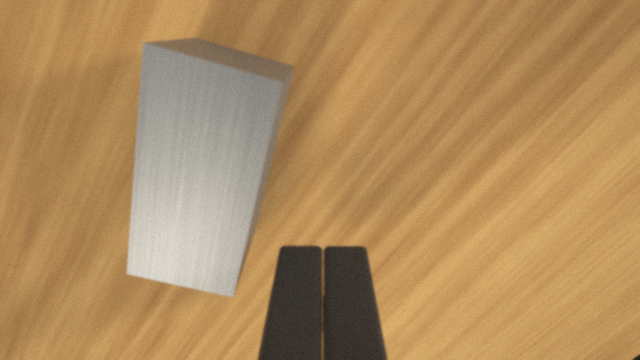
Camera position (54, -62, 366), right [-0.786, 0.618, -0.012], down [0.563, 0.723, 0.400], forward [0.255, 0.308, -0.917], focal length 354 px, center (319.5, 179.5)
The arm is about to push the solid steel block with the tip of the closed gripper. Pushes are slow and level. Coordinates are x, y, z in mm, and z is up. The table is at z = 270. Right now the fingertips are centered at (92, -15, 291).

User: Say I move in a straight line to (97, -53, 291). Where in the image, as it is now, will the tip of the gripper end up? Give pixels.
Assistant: (204, 181)

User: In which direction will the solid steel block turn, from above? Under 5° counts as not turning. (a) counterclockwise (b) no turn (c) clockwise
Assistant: c

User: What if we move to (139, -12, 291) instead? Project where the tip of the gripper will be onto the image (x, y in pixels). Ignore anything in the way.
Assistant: (204, 359)
